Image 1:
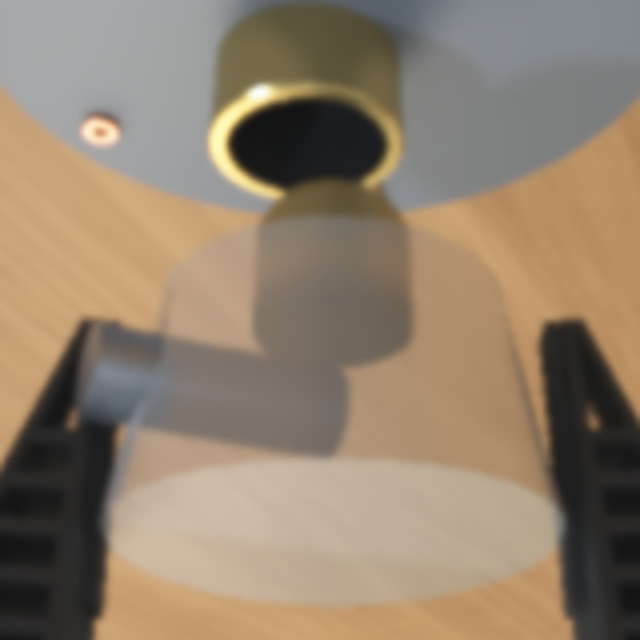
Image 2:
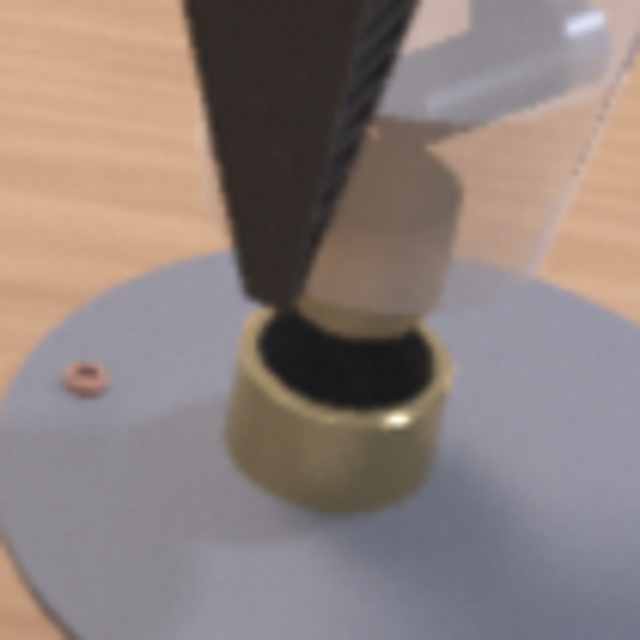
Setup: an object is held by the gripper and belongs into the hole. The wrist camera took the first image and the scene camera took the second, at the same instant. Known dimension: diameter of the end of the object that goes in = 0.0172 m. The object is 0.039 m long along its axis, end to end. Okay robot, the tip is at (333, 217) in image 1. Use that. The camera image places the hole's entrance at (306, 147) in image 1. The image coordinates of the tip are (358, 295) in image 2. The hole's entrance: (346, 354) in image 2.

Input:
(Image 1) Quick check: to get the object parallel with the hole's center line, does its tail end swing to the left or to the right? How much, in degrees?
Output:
right, 0.1 deg
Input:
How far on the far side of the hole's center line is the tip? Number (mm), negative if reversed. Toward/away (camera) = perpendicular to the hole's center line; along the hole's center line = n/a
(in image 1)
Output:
-1
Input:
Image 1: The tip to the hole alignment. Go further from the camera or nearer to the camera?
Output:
further
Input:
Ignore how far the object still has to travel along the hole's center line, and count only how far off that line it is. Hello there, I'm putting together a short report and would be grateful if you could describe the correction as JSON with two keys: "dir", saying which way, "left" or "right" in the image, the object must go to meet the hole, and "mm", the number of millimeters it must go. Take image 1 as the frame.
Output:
{"dir": "left", "mm": 3}
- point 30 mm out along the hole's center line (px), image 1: (303, 375)
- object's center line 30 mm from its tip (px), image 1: (333, 464)
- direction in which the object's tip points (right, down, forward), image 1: [-0.01, -0.74, 0.67]
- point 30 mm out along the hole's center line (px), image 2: (392, 129)
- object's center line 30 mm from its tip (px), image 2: (404, 62)
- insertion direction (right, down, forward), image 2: [-0.13, 0.74, 0.66]
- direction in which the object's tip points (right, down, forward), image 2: [-0.13, 0.74, 0.66]
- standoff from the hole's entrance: 11 mm
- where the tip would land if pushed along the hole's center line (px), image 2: (342, 373)
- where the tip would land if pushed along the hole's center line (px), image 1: (333, 142)
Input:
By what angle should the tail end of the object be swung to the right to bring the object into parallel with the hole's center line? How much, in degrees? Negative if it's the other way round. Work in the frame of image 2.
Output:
0.2
